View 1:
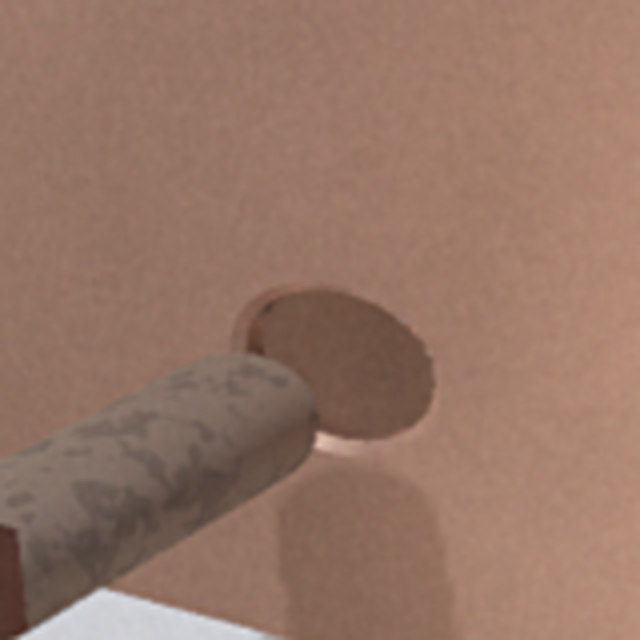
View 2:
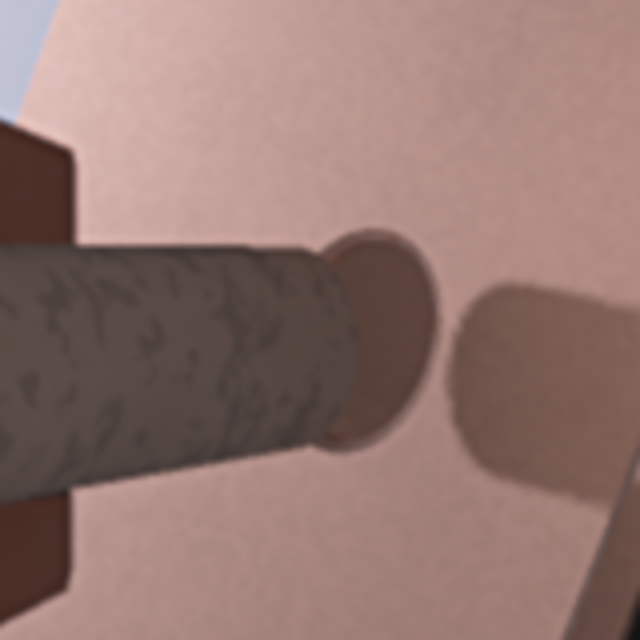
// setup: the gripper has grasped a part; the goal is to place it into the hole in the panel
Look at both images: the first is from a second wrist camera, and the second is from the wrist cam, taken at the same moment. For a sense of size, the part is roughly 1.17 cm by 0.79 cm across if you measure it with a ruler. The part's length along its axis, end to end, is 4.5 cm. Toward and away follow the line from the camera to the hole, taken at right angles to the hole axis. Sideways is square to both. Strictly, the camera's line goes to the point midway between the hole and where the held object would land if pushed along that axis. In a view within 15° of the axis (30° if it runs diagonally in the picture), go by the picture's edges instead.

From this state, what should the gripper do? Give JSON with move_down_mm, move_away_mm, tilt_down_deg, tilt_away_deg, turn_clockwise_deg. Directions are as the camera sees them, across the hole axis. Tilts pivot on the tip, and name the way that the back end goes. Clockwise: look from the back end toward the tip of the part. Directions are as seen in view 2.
{"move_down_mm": 0.0, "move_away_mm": -0.1, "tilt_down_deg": 0, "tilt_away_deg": 0, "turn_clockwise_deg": 21}
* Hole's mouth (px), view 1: (332, 369)
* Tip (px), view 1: (232, 422)
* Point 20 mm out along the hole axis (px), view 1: (131, 481)
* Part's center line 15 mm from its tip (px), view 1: (70, 513)
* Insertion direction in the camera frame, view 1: [0.62, -0.32, 0.72]
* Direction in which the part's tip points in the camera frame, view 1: [0.62, -0.32, 0.72]
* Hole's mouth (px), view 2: (356, 341)
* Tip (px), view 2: (292, 347)
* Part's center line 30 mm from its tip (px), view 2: (58, 367)
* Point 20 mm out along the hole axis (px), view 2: (227, 352)
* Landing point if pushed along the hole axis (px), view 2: (354, 342)
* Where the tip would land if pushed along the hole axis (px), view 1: (330, 368)

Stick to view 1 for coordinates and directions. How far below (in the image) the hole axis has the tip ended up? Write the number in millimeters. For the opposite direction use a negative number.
-0.1

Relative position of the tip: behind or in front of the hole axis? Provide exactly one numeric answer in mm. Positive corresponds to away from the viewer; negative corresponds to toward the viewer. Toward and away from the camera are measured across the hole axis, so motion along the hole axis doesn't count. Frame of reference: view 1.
0.0
